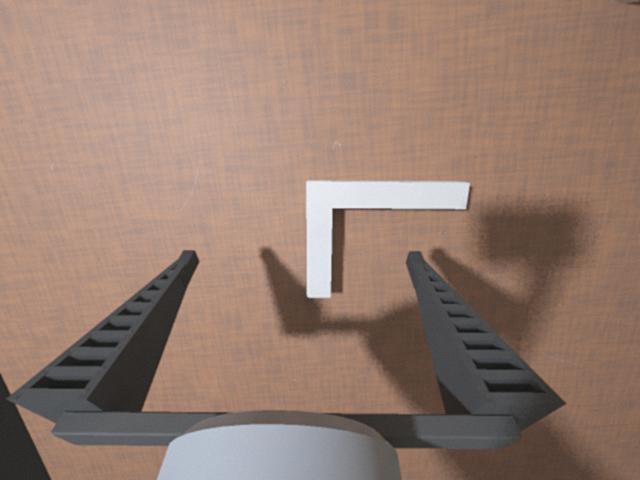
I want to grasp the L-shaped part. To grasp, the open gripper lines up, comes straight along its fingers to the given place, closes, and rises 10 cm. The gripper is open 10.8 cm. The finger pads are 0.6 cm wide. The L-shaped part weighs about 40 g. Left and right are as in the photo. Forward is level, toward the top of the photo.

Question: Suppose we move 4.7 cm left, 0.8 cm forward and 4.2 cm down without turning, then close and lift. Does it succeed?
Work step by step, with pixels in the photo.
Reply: Open fingertips: (154, 223) and (317, 224)
Their height above the table: 1.0 cm
Way in: a finger hits the L-shaped part at (326, 238).
Answer: No.
